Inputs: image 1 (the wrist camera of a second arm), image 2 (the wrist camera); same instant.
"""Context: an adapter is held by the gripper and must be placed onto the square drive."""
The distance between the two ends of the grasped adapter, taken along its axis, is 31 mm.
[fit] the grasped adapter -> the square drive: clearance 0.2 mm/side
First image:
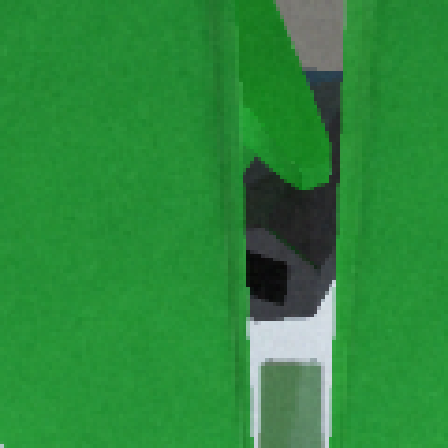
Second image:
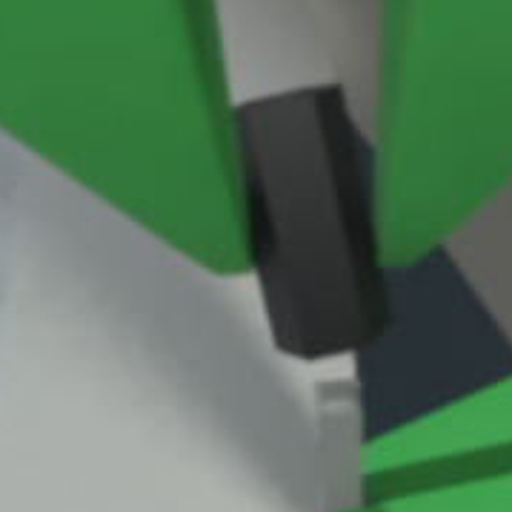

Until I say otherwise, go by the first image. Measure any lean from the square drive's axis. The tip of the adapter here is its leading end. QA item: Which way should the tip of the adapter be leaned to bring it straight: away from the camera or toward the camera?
The tip should be leaned 10° away from the camera.

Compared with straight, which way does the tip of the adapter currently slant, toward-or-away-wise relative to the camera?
Toward the camera

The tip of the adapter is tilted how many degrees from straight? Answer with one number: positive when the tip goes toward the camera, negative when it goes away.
+10°

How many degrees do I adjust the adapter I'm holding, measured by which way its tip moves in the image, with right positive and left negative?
21°

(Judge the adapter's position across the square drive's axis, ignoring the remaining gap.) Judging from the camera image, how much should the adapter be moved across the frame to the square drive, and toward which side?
4 mm toward the right
